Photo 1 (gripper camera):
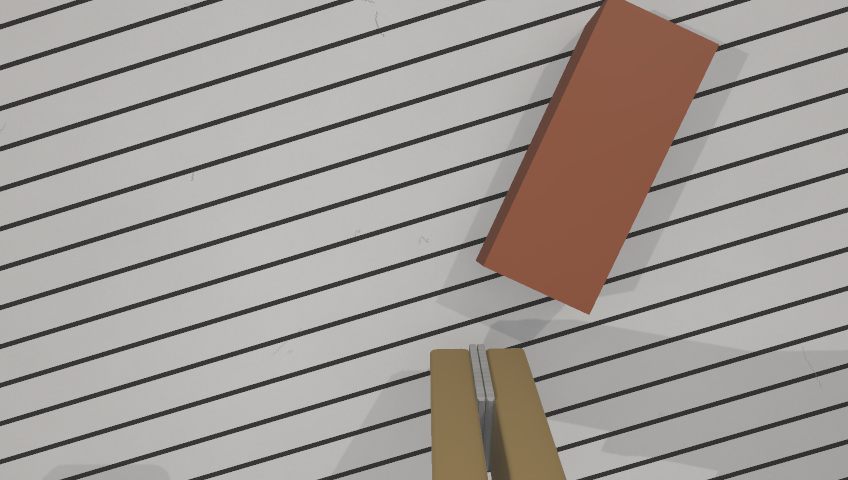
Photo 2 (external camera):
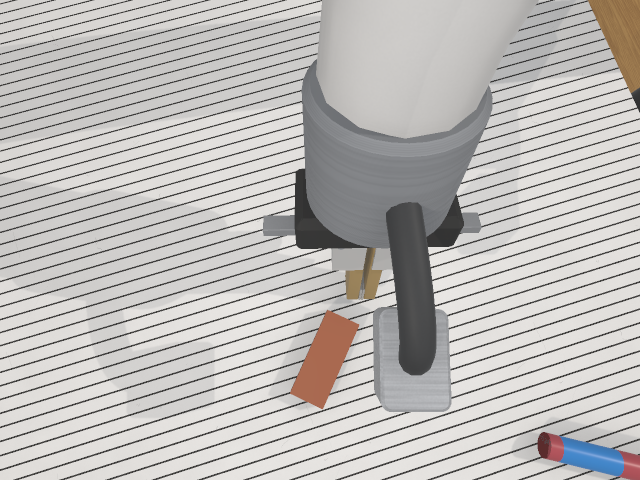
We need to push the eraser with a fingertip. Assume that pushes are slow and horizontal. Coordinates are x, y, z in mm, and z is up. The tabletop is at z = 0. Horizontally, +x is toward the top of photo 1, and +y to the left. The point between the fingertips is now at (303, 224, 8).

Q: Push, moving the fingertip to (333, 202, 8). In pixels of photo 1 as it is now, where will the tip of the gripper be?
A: (578, 243)

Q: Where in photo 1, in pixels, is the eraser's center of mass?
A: (587, 161)

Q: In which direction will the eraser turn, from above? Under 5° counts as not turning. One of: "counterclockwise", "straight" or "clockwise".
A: counterclockwise

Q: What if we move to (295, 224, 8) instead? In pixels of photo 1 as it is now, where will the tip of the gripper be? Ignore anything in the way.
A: (474, 416)
